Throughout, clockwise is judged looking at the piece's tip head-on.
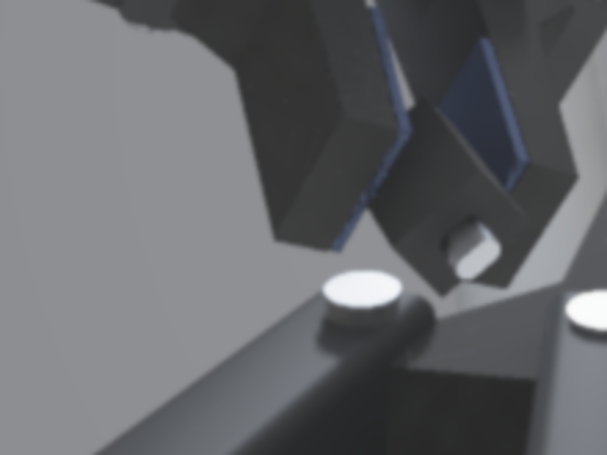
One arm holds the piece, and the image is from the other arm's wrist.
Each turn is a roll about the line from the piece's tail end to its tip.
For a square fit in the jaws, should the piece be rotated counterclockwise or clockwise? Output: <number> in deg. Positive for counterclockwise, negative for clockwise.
30
